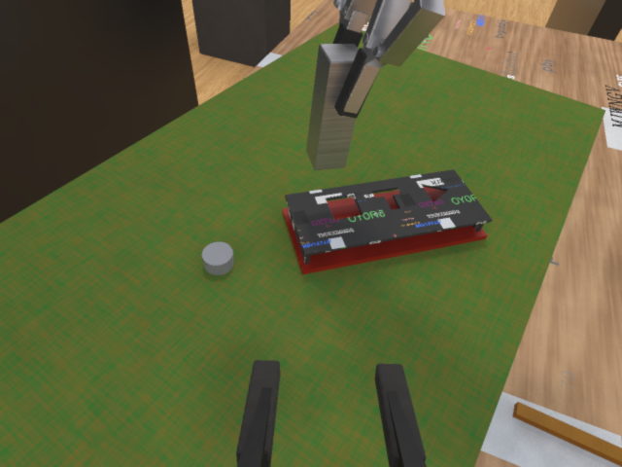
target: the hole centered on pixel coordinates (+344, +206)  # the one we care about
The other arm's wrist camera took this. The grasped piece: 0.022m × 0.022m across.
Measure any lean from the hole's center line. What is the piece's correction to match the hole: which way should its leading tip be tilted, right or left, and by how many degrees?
Right, 3 degrees
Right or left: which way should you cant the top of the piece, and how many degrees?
Left, 3 degrees
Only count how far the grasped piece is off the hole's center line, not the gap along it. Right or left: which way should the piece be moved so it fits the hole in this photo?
right
